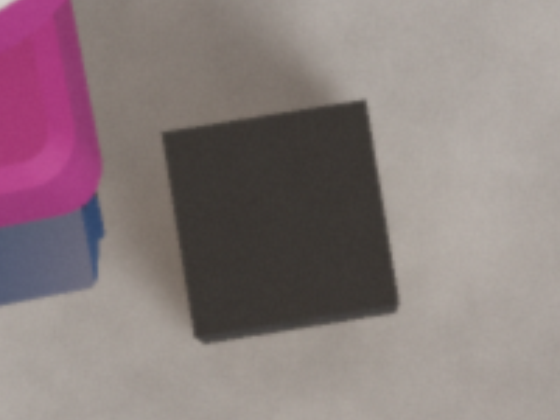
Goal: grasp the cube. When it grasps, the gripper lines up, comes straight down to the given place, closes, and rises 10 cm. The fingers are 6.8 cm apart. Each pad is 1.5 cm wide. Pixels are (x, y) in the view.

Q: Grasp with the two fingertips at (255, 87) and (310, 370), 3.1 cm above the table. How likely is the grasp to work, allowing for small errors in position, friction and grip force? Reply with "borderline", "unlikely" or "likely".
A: likely
